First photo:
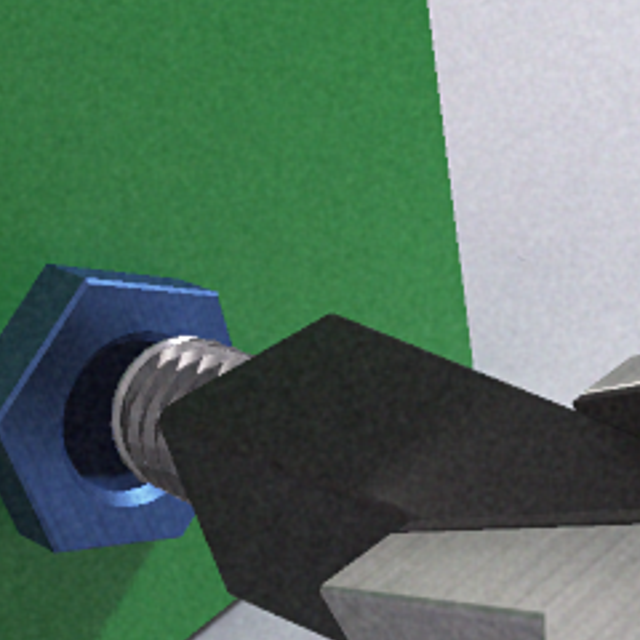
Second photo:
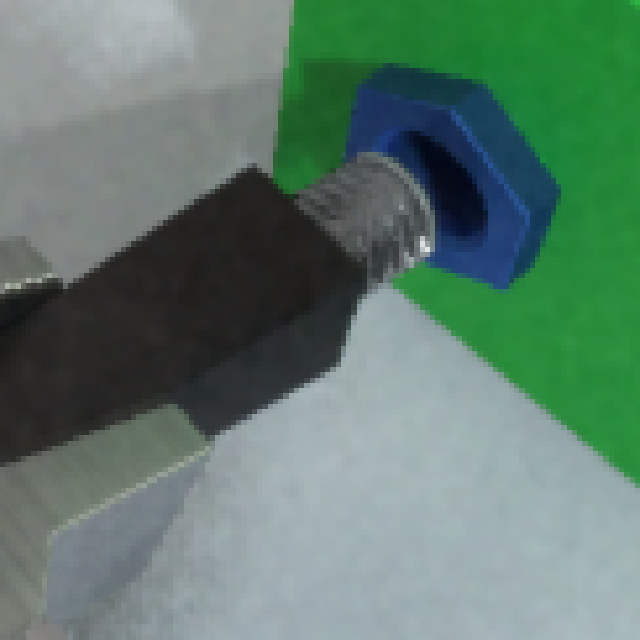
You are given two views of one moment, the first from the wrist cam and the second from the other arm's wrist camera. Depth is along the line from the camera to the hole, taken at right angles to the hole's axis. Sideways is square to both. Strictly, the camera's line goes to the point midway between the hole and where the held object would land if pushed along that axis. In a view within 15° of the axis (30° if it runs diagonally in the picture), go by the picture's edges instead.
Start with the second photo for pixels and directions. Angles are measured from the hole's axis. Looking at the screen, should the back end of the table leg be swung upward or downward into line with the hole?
downward
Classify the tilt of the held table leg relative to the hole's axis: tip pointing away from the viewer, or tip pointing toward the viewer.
Away
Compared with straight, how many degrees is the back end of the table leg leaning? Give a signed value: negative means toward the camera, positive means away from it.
-3°
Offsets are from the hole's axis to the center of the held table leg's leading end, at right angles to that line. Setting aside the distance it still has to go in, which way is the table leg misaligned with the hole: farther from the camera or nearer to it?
Nearer
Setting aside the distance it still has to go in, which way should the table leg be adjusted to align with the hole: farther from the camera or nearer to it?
Farther
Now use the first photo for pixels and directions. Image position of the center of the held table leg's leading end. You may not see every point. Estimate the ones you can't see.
[179, 411]
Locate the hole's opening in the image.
[140, 420]
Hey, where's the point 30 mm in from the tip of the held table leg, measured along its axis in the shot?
[380, 497]
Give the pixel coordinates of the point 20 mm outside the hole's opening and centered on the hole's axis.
[273, 478]
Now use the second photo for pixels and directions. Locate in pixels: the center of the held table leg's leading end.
[393, 206]
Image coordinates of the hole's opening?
[429, 190]
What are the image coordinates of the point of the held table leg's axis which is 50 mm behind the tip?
[75, 401]
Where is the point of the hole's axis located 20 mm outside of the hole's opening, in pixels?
[323, 276]
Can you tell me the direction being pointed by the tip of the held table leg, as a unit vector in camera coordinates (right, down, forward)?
[0.80, -0.43, 0.42]
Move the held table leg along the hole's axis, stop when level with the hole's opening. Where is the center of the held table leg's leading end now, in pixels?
[433, 172]
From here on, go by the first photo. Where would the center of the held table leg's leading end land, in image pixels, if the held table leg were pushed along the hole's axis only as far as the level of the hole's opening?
[129, 390]
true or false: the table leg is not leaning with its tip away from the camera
false
